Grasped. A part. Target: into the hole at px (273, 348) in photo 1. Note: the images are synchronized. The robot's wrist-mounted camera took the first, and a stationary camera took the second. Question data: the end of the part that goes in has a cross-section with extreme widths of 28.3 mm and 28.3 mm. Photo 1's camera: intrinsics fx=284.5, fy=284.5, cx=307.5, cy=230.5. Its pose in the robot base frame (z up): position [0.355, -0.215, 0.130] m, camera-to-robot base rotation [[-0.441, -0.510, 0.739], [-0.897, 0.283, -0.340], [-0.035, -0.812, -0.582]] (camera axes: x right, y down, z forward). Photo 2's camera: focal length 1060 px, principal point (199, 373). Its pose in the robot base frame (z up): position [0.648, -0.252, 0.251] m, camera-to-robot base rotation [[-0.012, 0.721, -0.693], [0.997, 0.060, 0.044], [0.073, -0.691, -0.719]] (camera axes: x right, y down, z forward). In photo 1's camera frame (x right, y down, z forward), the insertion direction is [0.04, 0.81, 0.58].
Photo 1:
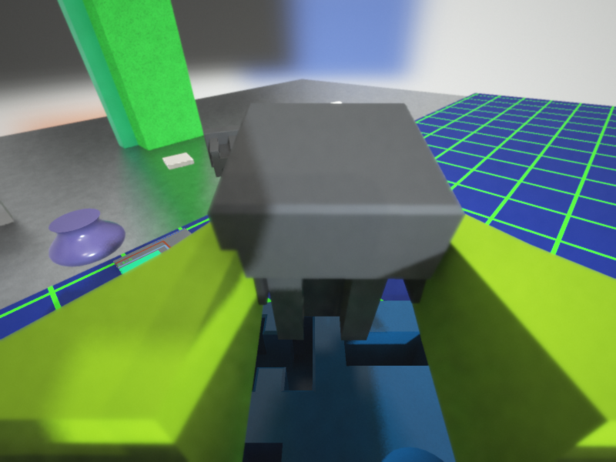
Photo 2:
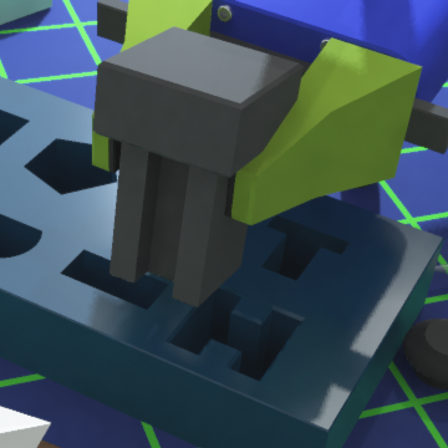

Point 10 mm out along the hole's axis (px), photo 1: (270, 332)
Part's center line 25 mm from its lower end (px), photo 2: (186, 194)
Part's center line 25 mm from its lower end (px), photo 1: (323, 258)
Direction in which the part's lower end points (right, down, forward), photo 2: [-0.13, 0.81, 0.58]

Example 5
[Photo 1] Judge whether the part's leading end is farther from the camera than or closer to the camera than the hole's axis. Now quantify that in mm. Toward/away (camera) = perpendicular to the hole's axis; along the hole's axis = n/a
4 mm farther

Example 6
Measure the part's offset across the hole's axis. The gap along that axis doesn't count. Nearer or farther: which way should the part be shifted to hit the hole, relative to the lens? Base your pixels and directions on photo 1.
Nearer
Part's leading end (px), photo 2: (176, 272)

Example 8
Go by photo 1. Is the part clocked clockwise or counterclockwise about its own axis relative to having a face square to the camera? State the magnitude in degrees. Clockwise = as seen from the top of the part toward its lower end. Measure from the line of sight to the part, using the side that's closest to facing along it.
4 degrees counterclockwise

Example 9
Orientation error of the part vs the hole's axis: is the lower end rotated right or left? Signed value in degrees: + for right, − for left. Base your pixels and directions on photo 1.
-1

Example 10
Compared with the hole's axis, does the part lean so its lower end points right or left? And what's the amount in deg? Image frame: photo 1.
1 degree left

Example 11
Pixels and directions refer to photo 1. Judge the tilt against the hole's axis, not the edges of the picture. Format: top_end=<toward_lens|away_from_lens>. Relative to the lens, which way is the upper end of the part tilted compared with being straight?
top_end=toward_lens
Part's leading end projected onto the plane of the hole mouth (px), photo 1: (321, 333)
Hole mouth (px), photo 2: (236, 329)
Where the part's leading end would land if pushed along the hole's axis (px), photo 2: (172, 319)
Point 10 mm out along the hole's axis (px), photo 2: (240, 304)

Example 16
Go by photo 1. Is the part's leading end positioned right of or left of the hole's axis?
Right

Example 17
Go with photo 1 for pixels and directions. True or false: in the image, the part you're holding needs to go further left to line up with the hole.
True
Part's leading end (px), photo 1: (321, 301)

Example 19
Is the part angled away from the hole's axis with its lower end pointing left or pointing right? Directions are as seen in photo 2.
Left

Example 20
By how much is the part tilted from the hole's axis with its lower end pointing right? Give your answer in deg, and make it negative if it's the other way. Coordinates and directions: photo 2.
-2
